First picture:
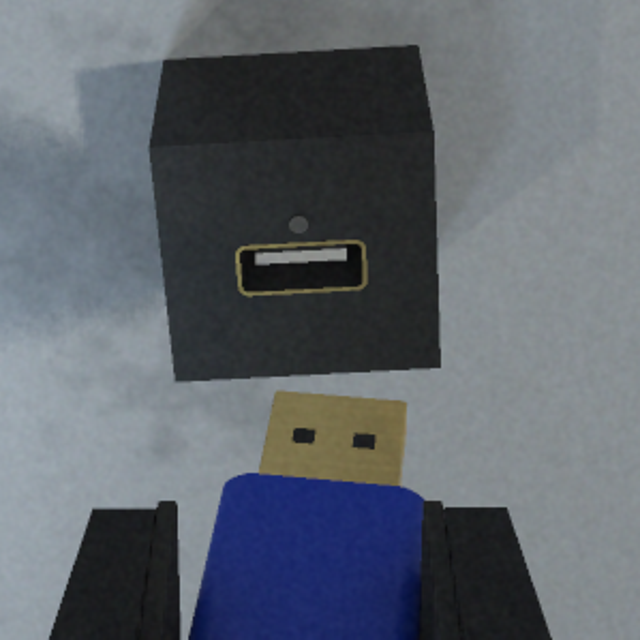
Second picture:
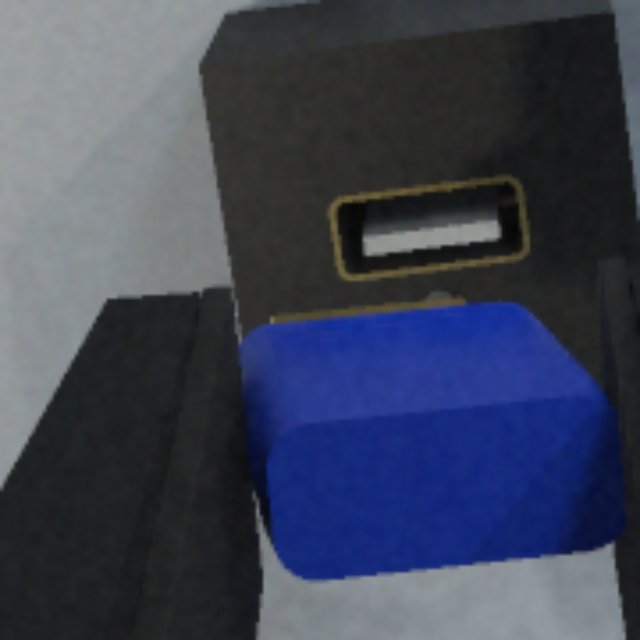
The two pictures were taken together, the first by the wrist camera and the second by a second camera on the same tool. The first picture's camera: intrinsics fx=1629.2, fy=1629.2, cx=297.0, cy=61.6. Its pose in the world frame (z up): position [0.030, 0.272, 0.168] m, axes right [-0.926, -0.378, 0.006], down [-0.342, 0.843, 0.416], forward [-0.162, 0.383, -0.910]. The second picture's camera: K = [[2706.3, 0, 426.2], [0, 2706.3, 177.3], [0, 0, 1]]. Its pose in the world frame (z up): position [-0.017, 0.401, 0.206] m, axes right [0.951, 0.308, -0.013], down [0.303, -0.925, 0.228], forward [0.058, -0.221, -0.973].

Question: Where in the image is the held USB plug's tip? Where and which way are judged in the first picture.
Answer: [340, 412]
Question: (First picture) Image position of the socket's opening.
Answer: [301, 267]
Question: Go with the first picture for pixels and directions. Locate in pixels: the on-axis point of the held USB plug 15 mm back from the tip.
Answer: [321, 537]
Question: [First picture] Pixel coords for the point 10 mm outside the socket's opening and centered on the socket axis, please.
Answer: [302, 321]
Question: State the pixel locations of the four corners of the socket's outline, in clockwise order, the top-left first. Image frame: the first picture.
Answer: [239, 249], [361, 242], [363, 285], [242, 292]
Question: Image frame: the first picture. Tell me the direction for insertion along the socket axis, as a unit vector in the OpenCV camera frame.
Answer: [-0.01, -0.42, 0.91]
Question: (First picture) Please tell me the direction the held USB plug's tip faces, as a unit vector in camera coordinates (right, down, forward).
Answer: [0.13, -0.51, 0.85]
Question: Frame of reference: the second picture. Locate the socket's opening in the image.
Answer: [429, 228]
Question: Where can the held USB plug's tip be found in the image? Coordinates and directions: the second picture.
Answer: [370, 342]
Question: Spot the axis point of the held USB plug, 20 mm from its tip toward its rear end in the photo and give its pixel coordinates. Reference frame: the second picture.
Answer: [404, 405]
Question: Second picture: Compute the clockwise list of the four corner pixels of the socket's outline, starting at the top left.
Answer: [334, 203], [515, 180], [524, 253], [344, 276]
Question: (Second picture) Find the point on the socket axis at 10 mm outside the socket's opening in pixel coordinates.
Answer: [427, 265]
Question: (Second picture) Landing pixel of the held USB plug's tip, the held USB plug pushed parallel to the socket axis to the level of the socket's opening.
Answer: [382, 237]
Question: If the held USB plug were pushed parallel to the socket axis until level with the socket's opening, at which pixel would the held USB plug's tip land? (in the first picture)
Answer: [333, 264]
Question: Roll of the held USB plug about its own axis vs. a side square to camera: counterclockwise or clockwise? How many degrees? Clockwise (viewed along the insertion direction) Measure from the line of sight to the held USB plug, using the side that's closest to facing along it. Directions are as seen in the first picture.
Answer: 6 degrees counterclockwise
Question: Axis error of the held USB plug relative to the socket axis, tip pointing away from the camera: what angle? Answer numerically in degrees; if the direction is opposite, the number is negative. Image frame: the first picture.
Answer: -6
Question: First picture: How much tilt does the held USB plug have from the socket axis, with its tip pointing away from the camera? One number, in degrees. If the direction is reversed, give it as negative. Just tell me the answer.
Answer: -6
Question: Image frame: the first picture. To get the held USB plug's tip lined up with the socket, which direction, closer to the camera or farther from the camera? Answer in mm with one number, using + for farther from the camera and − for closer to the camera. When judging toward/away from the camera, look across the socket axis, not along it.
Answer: 0.3
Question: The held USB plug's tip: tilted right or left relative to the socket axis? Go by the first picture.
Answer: Right
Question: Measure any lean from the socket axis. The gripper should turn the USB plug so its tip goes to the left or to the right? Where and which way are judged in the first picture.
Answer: So the tip goes to the left.
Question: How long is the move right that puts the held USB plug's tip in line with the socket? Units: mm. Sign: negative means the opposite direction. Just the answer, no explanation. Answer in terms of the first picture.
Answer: -3.4
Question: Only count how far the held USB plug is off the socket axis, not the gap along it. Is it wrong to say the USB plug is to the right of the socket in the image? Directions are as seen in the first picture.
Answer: No
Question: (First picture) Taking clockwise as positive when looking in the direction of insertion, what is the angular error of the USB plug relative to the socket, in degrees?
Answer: 3°
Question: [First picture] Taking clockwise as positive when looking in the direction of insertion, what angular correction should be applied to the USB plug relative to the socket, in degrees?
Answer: -3°
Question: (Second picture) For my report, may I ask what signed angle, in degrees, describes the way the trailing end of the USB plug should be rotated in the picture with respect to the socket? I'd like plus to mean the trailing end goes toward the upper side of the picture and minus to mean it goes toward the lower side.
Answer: -7°
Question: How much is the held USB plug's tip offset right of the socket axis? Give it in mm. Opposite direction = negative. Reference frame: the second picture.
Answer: -3.3
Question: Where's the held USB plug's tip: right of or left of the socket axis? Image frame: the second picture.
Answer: Left
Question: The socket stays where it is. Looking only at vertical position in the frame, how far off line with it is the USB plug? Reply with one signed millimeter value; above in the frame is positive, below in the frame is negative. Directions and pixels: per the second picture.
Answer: -0.7 mm
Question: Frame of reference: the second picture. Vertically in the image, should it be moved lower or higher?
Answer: Higher
